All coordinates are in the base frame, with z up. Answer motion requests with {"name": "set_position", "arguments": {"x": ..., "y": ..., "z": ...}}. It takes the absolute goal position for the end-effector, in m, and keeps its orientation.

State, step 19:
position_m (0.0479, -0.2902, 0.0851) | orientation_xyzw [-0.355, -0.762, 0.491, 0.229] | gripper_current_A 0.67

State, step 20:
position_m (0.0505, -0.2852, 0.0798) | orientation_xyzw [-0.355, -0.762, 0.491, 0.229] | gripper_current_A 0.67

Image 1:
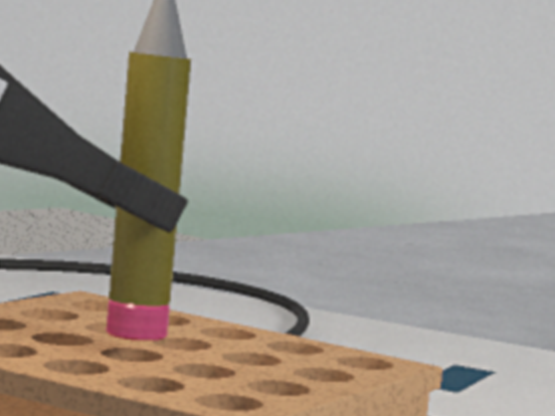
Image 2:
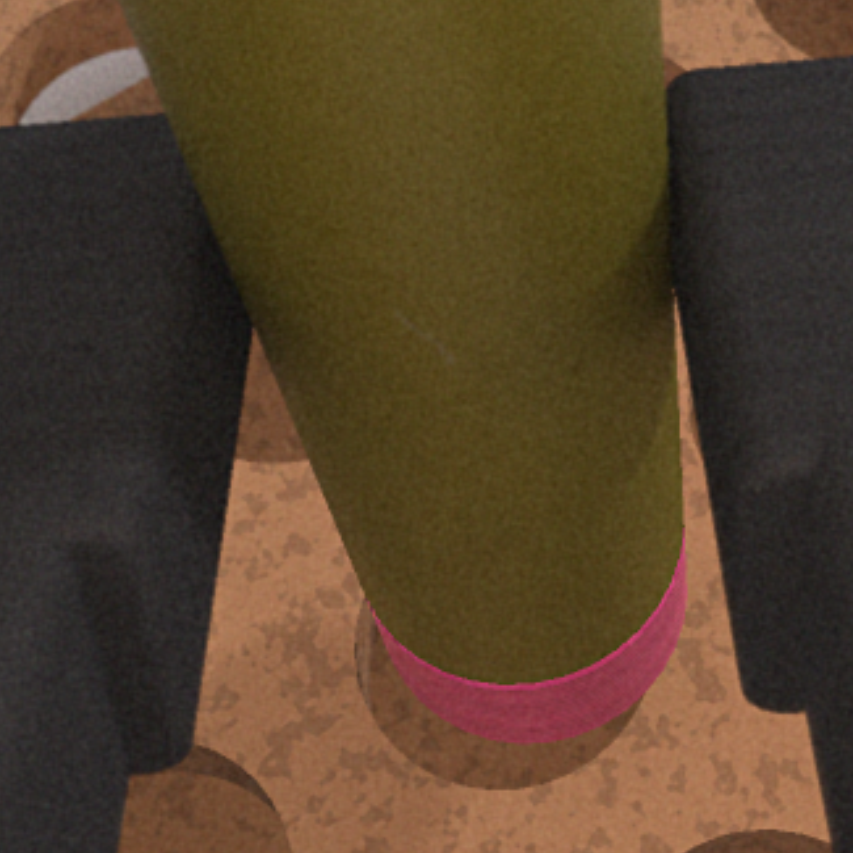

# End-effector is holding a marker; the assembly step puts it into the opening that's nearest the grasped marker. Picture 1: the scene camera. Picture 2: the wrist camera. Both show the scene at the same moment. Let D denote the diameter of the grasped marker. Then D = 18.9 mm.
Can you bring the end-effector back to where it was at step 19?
{"name": "set_position", "arguments": {"x": 0.0479, "y": -0.2902, "z": 0.0851}}

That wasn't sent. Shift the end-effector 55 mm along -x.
{"name": "set_position", "arguments": {"x": -0.0045, "y": -0.2852, "z": 0.0798}}
